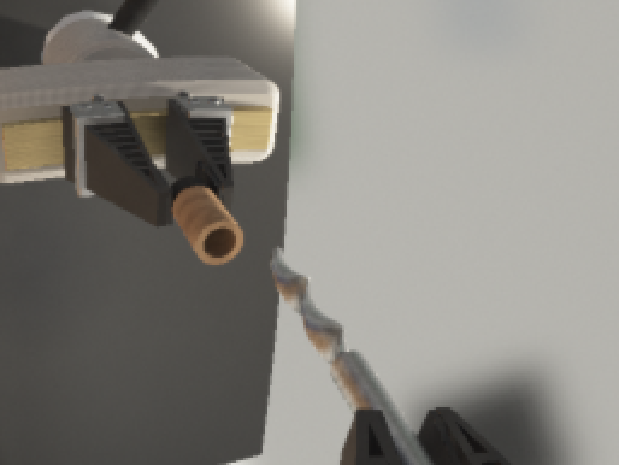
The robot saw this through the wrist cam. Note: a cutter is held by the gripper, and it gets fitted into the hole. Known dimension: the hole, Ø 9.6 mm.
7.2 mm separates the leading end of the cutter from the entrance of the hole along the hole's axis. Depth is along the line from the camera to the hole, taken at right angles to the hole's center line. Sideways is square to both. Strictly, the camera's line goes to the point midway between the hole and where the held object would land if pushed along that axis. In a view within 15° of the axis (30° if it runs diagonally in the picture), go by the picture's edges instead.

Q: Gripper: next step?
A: Tilt the cutter's rear end 7° away from the camera, pivoting on its leading end. Move the cutter 9.7 mm left and 10.4 mm towards the camera. Then slide it straight in.
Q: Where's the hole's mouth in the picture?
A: (219, 243)
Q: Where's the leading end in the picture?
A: (275, 260)
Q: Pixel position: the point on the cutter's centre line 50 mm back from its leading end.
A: (353, 376)
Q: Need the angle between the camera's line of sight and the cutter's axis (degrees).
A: 35°
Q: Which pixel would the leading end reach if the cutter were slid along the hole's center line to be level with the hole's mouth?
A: (265, 246)
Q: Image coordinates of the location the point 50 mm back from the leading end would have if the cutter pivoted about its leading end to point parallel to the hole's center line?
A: (367, 386)
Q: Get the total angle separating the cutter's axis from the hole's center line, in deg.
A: 7°
